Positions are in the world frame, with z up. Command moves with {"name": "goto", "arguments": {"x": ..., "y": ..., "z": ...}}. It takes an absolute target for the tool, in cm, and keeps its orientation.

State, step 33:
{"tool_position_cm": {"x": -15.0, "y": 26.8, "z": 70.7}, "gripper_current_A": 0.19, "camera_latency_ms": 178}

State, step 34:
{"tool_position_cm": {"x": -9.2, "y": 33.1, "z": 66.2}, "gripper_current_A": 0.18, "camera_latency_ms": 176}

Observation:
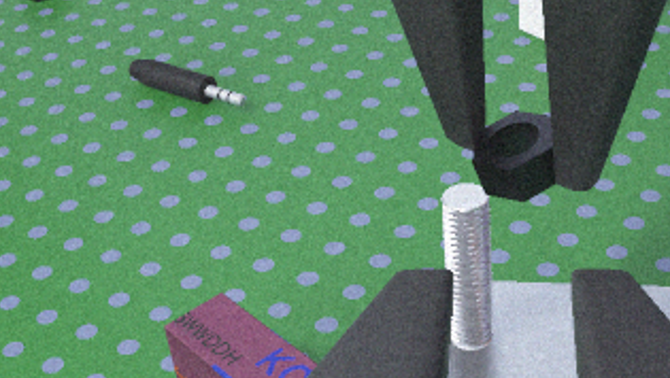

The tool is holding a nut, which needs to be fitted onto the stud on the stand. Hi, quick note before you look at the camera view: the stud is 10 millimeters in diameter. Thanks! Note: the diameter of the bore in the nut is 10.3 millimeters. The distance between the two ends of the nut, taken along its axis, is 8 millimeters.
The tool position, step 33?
{"x": -15.0, "y": 26.8, "z": 70.7}

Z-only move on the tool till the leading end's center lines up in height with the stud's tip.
{"name": "goto", "arguments": {"x": -9.2, "y": 33.1, "z": 65.3}}

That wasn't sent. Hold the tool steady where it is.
{"name": "goto", "arguments": {"x": -9.2, "y": 33.1, "z": 66.2}}
